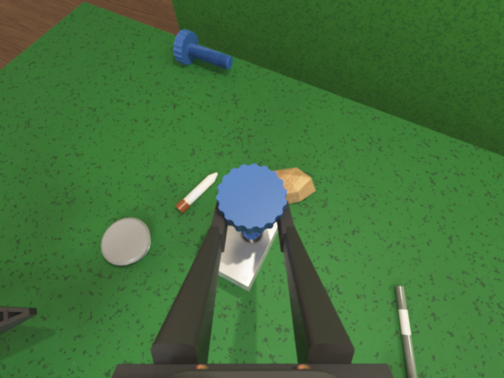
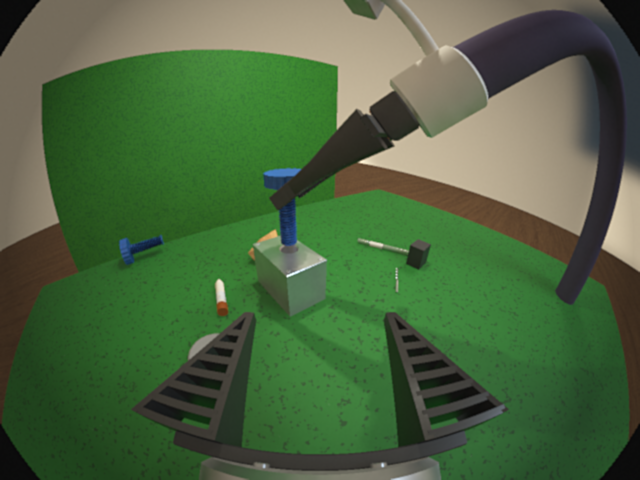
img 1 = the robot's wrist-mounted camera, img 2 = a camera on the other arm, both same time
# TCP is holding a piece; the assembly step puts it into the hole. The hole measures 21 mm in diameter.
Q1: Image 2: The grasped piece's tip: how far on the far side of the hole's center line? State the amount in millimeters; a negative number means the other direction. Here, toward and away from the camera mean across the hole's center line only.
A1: +0.1
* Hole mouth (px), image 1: (251, 232)
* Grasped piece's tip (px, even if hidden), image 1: (251, 229)
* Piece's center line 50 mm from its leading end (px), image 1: (251, 211)
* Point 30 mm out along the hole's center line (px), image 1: (251, 223)
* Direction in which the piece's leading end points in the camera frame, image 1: [0.00, 0.42, 0.91]
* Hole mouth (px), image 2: (289, 248)
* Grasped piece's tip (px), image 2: (288, 242)
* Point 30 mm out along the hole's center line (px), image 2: (288, 225)
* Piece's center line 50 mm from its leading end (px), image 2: (286, 202)
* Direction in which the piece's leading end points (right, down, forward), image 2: [-0.01, 0.89, 0.46]
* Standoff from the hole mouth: 8.5 mm
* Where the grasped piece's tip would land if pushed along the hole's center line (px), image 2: (289, 248)
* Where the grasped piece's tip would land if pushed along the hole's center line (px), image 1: (251, 232)
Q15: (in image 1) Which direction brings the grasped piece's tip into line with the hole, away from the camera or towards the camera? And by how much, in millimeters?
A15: Towards, 0.1 mm
